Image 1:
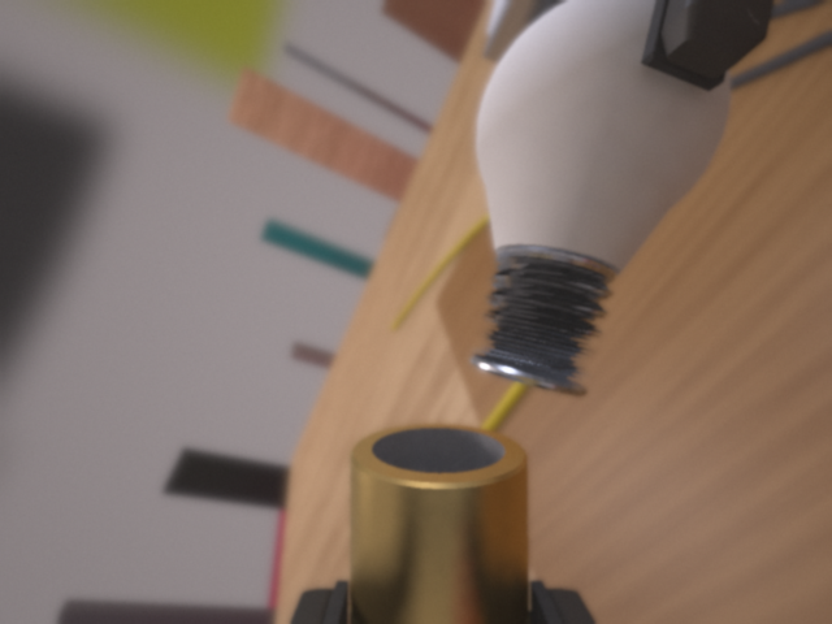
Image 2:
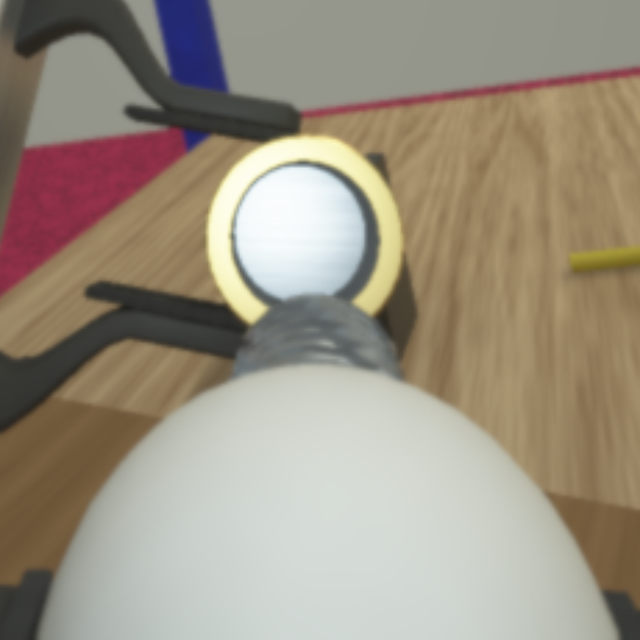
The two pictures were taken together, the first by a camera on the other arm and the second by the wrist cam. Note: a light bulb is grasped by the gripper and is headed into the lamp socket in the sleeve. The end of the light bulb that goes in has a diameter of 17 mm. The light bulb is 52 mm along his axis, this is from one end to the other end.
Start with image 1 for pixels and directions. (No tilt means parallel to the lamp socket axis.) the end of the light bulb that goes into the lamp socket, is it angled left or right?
left
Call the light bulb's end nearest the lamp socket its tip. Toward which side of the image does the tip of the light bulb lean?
Left
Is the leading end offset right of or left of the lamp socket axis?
Right
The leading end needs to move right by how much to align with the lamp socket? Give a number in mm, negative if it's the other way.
-12
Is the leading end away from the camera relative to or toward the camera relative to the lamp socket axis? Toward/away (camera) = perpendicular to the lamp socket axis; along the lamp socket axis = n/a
Away
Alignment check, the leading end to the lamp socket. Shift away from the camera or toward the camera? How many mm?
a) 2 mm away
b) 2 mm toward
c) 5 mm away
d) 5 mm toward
d
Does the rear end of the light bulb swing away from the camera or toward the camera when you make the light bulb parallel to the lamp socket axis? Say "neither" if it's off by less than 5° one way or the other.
neither
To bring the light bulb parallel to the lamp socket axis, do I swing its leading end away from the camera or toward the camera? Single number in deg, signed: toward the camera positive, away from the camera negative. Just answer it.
-3
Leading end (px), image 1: (524, 379)
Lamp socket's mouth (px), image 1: (437, 446)
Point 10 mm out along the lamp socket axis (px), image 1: (437, 371)
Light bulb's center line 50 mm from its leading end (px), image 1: (609, 42)
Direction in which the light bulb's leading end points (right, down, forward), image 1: [-0.25, 0.97, -0.02]
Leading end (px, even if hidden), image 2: (316, 374)
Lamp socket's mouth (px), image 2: (304, 236)
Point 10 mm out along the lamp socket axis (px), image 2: (307, 239)
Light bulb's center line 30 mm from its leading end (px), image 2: (322, 599)
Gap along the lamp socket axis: 8 mm
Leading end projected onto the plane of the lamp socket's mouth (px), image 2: (312, 359)
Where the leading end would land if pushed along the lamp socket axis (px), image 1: (525, 439)
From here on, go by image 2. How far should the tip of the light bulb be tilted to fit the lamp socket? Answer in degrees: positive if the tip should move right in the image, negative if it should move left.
-2°
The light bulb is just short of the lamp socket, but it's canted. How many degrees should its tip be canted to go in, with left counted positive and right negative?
+2°
